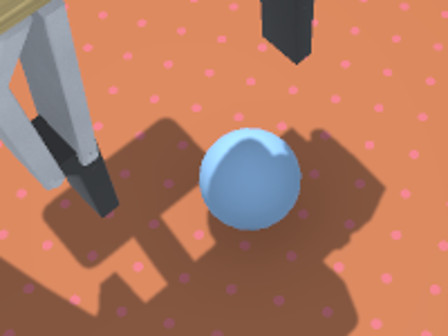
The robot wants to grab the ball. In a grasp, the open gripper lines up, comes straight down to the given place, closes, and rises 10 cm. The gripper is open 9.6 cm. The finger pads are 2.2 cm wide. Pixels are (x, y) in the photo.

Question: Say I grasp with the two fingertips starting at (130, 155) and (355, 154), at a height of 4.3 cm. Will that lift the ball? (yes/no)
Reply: no
